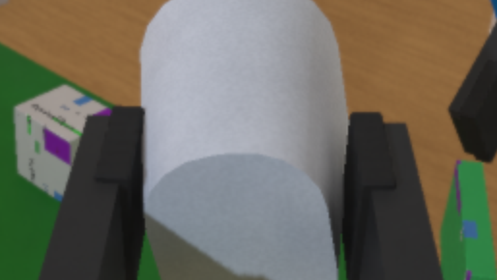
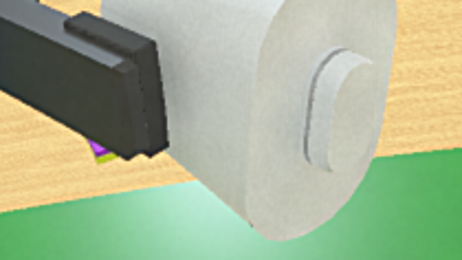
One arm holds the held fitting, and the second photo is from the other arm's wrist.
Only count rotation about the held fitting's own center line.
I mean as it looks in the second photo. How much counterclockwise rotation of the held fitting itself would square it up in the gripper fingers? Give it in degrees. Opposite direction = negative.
11
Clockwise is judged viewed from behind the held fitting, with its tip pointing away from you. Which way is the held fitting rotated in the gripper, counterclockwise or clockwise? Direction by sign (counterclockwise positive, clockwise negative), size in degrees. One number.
11
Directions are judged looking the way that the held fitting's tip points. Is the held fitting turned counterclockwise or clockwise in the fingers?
counterclockwise
